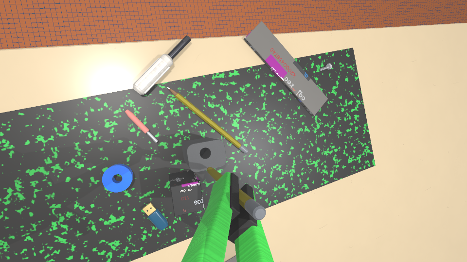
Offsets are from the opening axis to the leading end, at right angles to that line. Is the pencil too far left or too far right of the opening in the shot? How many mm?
Right, 2 mm
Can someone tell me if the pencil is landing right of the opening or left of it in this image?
It's landing right of it.
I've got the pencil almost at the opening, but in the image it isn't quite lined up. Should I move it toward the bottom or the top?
top
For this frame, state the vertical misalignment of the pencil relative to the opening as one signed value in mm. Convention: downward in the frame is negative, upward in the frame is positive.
-16 mm
